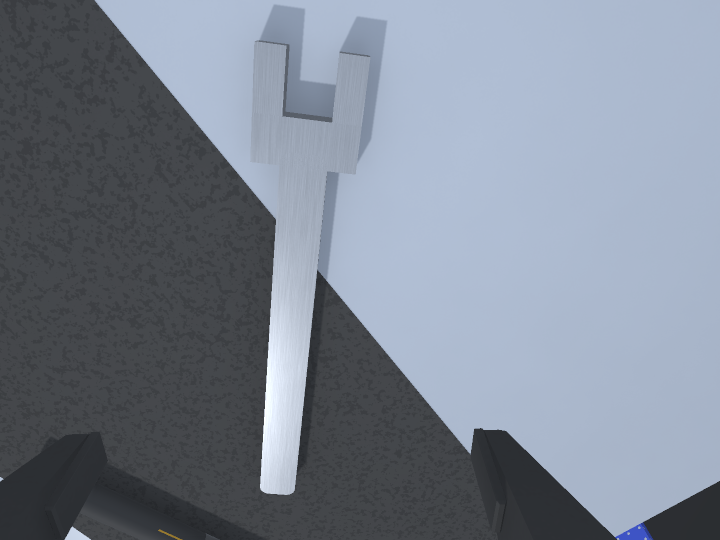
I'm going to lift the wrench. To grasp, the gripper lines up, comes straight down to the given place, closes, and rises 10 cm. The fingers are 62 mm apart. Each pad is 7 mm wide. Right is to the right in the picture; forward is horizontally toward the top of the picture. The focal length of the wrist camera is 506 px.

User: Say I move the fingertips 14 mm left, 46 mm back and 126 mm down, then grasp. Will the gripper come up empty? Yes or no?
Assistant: Yes
